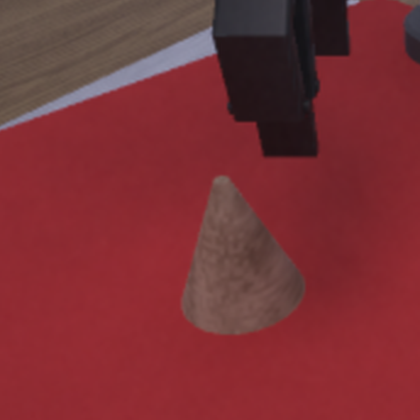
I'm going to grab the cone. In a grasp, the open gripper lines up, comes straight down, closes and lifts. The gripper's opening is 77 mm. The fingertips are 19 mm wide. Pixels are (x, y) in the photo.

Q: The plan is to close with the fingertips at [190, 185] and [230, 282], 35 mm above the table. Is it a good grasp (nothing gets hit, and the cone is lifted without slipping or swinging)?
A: Yes.
